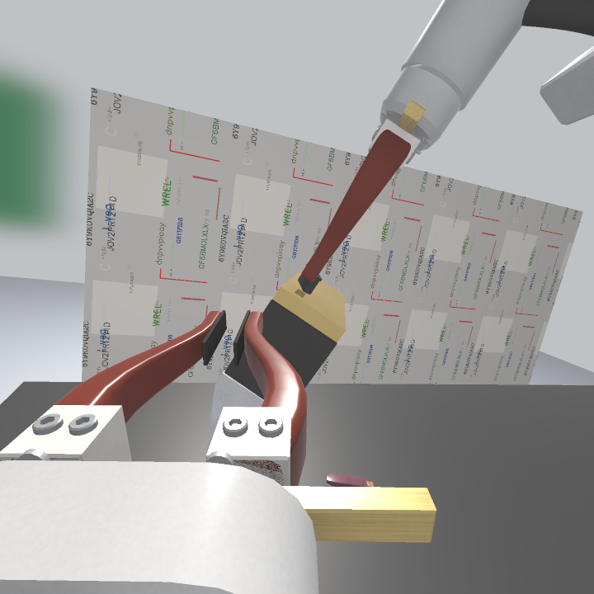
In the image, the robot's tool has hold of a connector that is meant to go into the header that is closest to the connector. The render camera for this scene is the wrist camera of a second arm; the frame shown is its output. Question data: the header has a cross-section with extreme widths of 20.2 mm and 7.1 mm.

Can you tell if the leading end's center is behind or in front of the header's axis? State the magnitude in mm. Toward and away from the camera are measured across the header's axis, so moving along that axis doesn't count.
Hard to tell from this view: probably between 13.0 mm in front and 3.0 mm behind. I'd look again from closer, or from another side.
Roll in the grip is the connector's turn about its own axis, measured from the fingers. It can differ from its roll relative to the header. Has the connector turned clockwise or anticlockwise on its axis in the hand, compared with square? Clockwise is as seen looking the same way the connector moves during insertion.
anticlockwise
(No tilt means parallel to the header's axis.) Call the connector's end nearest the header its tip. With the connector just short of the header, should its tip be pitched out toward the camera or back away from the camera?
Out toward the camera
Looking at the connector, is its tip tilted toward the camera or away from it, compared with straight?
away
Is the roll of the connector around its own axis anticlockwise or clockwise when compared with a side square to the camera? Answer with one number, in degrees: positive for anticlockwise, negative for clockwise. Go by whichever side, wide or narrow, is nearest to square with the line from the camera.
25
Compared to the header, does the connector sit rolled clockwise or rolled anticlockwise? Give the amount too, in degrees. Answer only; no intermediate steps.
anticlockwise, 26°
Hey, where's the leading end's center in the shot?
[303, 287]
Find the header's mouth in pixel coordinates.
[300, 293]
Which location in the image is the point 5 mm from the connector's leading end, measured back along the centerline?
[307, 281]
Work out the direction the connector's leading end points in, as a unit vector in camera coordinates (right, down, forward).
[-0.52, 0.80, 0.30]
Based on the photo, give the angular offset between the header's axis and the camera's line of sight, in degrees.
78°
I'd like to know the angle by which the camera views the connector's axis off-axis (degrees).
74°
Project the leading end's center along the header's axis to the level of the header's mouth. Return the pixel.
[298, 294]
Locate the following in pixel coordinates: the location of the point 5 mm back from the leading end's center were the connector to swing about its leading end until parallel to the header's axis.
[307, 281]
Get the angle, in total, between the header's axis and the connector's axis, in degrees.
5°
